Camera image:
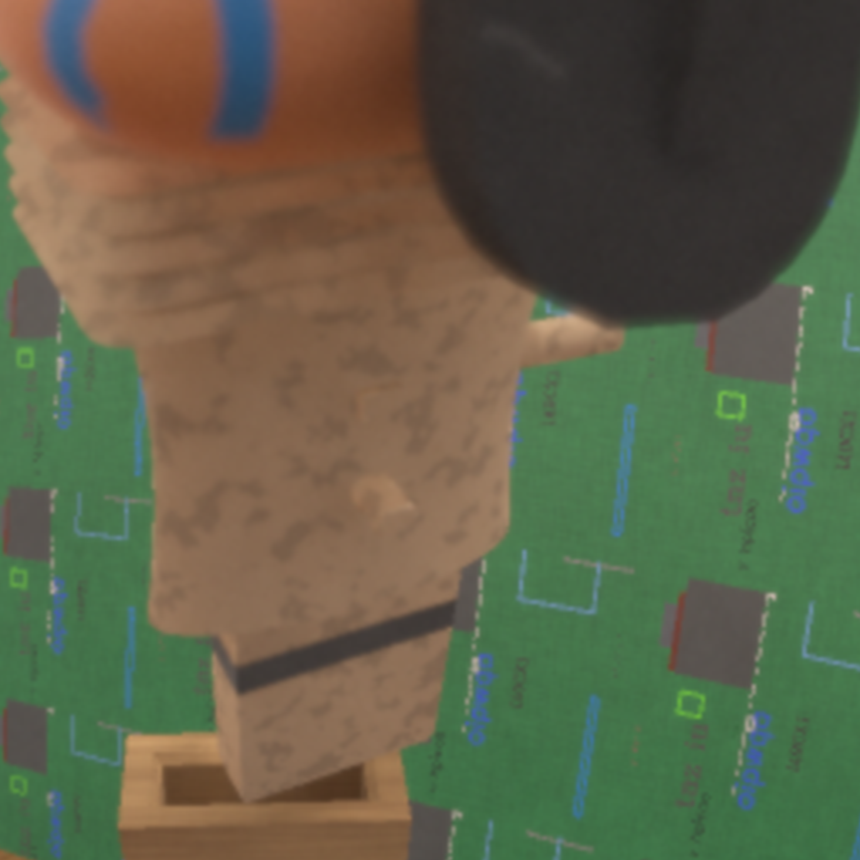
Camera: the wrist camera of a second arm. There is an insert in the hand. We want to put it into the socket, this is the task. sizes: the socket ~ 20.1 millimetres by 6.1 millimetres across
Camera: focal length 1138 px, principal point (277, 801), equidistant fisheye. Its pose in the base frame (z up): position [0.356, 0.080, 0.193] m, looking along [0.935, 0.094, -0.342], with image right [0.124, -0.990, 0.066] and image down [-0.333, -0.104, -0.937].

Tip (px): (327, 749)
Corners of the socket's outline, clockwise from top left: (161, 758), (363, 752), (369, 794), (158, 800)
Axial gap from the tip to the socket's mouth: 3.5 mm
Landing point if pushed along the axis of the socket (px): (326, 776)
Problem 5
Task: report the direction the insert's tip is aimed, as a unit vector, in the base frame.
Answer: [0.57, 0.02, -0.82]
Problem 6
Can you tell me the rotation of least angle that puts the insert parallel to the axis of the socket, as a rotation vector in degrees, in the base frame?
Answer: [-2, 12, -1]
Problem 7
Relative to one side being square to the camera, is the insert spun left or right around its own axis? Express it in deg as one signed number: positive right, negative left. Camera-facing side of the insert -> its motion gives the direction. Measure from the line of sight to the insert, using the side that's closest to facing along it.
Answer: 27
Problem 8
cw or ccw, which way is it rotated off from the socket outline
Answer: ccw
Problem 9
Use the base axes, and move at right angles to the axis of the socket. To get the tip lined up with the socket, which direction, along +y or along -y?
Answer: +y
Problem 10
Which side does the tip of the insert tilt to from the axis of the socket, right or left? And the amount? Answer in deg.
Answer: Left, 1°
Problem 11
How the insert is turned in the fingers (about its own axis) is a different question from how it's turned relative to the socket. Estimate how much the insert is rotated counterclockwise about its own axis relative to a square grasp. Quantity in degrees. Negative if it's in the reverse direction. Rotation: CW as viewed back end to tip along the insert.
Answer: 0
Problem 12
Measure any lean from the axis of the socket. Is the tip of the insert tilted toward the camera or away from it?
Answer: away
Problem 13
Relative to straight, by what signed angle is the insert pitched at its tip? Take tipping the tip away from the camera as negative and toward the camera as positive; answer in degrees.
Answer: -12°
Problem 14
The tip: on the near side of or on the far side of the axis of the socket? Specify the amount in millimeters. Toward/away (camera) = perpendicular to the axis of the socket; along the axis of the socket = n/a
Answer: Near side, 0.1 mm
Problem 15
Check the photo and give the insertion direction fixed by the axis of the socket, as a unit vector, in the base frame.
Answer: [0.40, -0.02, -0.92]
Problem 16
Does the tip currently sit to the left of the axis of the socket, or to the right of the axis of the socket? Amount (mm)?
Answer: Right, 6.1 mm
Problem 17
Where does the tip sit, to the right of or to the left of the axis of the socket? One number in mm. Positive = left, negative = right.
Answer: -6.1
